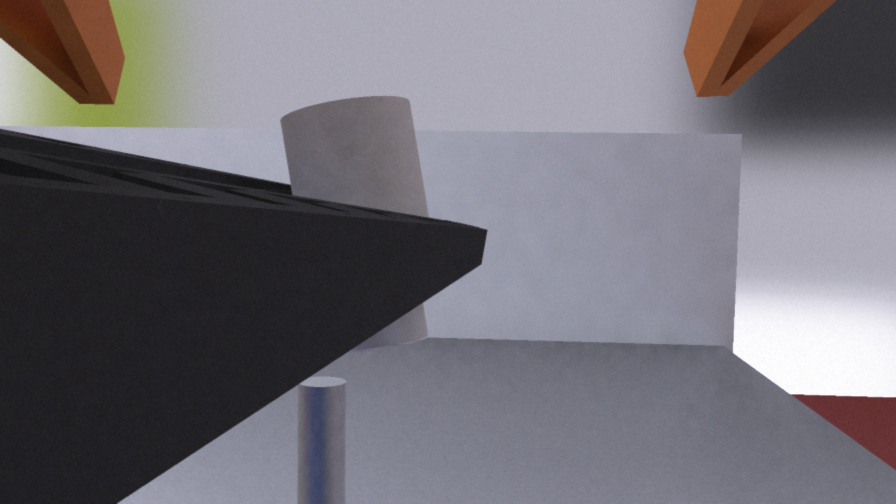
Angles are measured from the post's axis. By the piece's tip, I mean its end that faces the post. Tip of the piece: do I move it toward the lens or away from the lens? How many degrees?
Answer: Away from the lens, 5.7°

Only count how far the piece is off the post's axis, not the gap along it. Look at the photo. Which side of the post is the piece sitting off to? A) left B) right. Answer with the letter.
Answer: B

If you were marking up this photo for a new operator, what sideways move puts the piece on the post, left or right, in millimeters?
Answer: Left, 8.9 mm

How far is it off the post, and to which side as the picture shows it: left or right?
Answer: 8.9 mm to the right

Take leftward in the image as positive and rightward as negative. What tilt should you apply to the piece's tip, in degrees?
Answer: 9.9°

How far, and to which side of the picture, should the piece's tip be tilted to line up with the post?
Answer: 9.9° to the left

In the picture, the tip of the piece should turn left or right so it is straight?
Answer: left

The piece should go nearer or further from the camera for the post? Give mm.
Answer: Further, 6.9 mm.

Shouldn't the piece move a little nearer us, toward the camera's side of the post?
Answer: No
